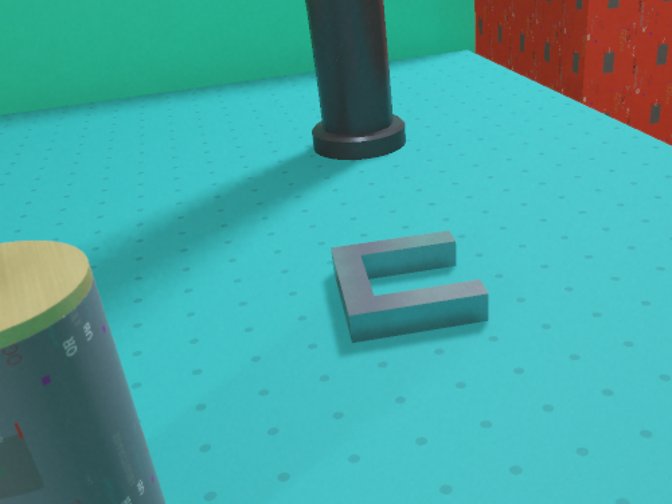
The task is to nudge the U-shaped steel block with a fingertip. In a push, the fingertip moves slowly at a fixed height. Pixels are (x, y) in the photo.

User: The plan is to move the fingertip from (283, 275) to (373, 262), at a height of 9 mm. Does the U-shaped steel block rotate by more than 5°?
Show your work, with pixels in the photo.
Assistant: In the photo, it goes mostly right.
The center of mass is at (392, 283).
The push's line passes above the center of mass.
Pushing right, above the center of mass, turns it clockwise.
Answer: Yes
